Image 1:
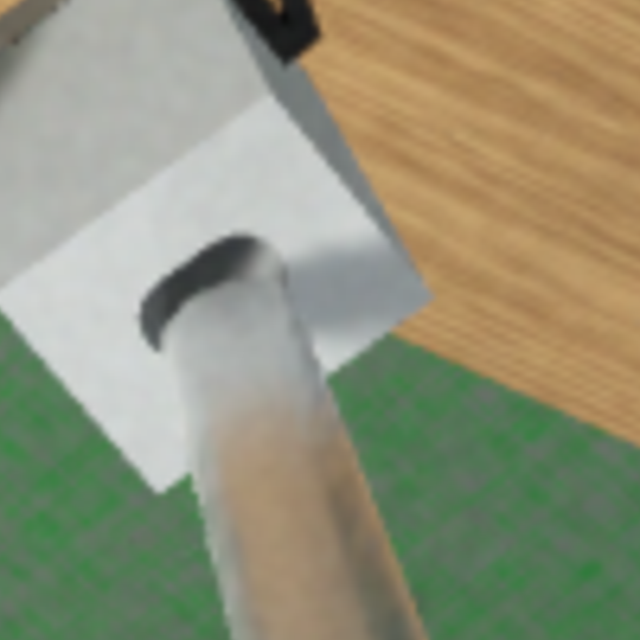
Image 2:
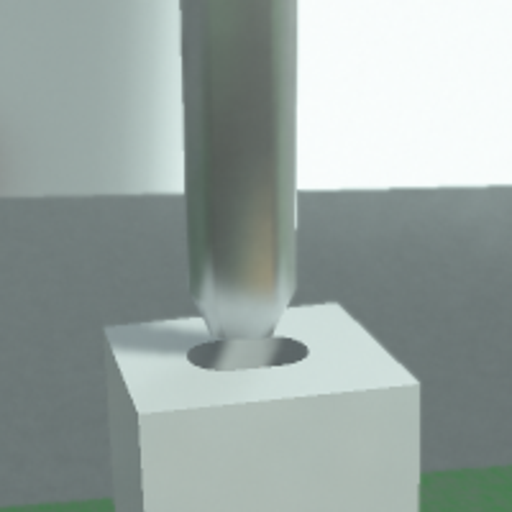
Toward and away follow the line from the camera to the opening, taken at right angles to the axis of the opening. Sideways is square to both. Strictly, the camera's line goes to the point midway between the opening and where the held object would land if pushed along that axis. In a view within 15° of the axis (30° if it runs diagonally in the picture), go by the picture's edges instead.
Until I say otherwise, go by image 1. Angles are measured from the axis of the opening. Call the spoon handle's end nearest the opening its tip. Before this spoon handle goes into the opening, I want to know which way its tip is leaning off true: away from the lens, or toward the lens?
Away from the lens

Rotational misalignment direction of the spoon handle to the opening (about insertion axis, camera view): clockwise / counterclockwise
clockwise
